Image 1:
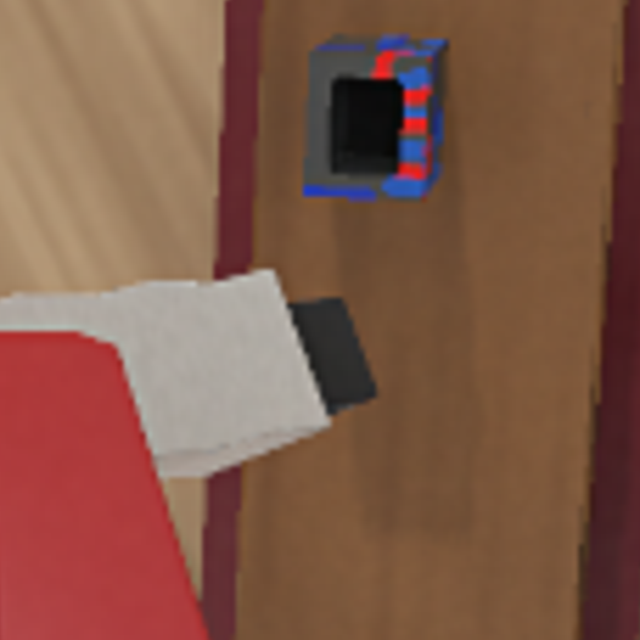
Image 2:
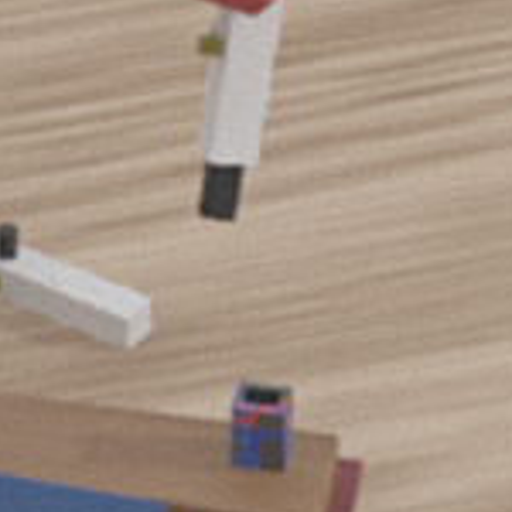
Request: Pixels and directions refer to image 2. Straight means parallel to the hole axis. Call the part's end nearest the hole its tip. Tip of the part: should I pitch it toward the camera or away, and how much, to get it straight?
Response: Away, 18°
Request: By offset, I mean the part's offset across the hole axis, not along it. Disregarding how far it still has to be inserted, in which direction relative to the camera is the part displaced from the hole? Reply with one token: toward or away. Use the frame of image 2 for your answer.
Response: toward
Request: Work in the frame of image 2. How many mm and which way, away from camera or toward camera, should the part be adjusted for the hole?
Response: 1.7 mm away from the camera.
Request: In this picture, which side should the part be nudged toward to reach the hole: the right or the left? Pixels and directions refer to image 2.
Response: It should be nudged toward the right.
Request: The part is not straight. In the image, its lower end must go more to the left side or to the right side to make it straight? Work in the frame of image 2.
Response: right
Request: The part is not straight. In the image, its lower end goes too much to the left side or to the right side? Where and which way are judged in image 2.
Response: left
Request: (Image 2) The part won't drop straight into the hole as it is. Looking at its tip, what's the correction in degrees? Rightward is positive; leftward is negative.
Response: +8°
